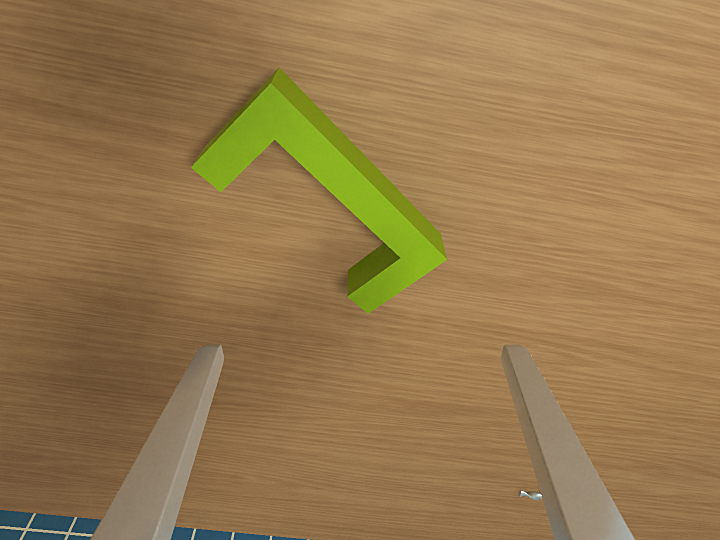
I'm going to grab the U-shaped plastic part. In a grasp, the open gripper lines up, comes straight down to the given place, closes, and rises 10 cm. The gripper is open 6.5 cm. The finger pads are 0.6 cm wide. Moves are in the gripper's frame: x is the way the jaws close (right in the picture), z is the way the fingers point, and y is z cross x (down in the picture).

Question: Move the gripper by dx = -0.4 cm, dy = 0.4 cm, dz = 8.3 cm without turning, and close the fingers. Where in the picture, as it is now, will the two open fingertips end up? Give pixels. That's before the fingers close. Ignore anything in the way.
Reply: [263, 197] and [437, 197]

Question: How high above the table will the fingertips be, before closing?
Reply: 2.9 cm

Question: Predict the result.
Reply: The fingers miss it, and close on air.
